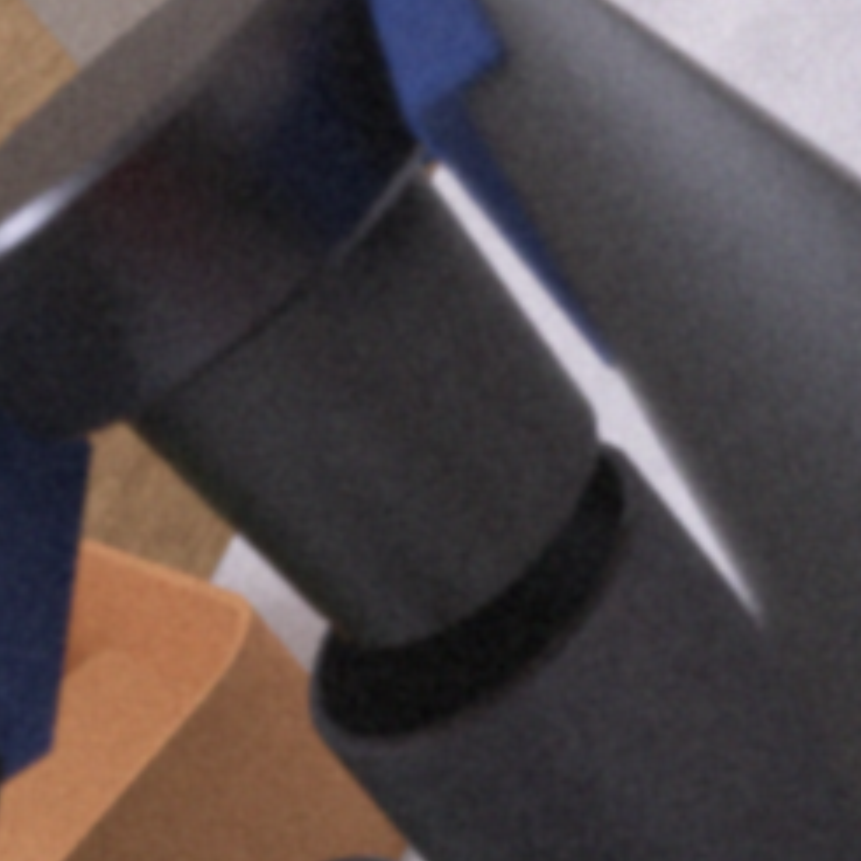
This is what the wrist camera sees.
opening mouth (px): x=466, y=582
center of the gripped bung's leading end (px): x=458, y=507
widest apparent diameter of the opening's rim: 386 px
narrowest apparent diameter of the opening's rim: 181 px
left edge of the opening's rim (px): x=321, y=711
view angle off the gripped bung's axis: 63.7°
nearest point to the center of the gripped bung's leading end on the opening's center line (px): x=417, y=521
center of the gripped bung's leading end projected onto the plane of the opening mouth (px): x=508, y=569
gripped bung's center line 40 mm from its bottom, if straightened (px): x=147, y=126

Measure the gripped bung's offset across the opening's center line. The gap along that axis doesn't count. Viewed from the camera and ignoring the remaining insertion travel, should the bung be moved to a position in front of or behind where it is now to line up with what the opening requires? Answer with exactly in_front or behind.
behind

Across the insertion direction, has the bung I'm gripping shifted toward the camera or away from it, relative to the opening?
It has shifted toward the camera.

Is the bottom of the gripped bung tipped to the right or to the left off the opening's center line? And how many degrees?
right, 1.2°

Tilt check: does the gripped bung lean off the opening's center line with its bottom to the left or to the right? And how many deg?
right, 1.2°

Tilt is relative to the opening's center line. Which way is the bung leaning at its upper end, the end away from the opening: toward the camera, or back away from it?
Toward the camera

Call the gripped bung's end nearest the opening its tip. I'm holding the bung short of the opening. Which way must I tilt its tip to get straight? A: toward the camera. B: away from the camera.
A

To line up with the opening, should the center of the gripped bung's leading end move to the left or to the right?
left

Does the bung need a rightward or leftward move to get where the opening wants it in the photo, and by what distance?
Leftward, 3.3 mm
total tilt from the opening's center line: 2.6°
